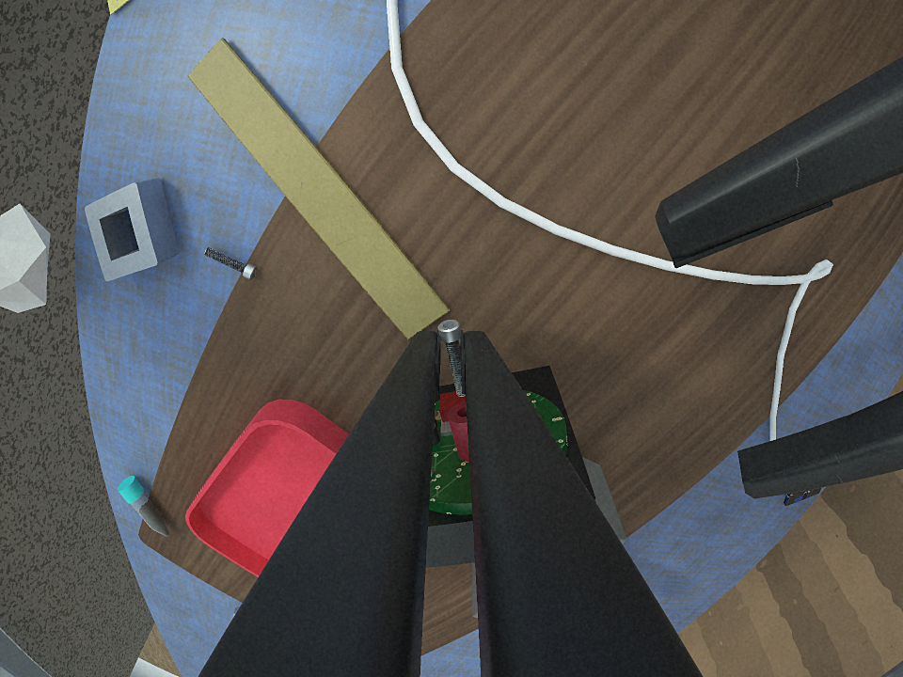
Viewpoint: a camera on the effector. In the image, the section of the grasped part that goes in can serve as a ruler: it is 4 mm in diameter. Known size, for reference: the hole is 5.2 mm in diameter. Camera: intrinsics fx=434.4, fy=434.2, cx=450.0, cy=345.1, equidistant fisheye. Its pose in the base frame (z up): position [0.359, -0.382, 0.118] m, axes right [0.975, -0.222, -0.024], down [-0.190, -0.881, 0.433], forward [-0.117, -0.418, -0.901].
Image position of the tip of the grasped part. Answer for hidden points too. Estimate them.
(462, 392)

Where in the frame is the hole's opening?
(465, 411)

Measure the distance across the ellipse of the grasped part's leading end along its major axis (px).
12 px

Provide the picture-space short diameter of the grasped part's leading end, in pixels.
8 px

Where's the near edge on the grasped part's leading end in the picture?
(463, 396)

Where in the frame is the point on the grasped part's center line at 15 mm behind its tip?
(454, 354)

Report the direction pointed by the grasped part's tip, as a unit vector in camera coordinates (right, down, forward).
[0.18, 0.82, 0.55]

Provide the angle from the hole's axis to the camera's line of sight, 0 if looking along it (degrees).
56°

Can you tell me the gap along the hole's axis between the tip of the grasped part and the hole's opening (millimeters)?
4 mm

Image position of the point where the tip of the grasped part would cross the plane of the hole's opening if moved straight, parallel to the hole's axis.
(465, 404)

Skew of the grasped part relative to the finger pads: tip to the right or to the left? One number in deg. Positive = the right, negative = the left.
10

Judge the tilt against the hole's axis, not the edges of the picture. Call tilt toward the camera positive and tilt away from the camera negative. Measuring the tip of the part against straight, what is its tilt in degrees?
-8°

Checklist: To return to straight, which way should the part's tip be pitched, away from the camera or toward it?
The tip should be pitched 8° toward the camera.

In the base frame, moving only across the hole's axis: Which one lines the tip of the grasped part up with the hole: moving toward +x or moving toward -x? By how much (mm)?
0 mm

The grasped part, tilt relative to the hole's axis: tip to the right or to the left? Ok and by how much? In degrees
Left, 2°

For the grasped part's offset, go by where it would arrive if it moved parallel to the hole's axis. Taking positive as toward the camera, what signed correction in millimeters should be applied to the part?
+4 mm

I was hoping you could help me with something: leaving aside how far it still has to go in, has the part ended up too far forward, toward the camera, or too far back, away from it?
back

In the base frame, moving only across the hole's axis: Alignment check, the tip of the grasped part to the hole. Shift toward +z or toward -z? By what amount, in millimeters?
+z, 4 mm

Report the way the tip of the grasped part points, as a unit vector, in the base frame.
[-0.05, -0.99, -0.14]

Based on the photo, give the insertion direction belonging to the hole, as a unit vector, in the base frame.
[0.00, -1.00, 0.00]

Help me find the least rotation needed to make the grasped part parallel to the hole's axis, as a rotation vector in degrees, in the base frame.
[-8, 0, 3]
